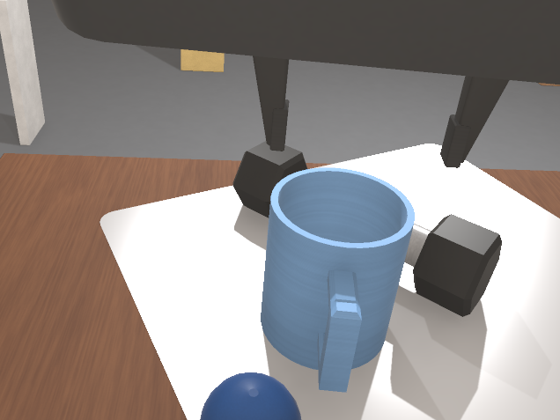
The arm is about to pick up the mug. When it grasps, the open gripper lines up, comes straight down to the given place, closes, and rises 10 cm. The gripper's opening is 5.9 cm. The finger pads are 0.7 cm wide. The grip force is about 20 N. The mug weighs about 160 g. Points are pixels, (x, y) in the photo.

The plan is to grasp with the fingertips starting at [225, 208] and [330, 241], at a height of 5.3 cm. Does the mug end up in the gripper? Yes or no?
Yes
